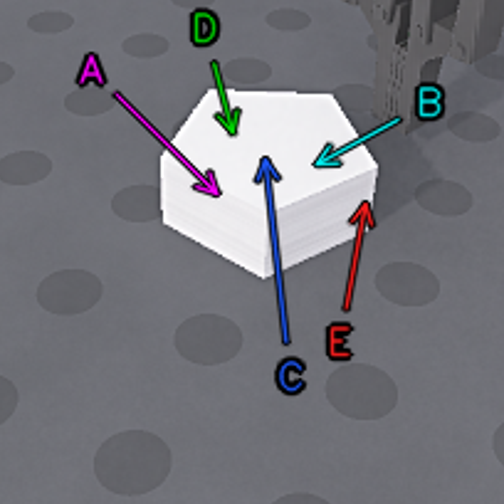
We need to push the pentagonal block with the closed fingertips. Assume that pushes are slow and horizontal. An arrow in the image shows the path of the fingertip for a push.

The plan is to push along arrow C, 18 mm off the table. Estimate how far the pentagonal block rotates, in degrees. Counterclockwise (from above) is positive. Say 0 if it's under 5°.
-9
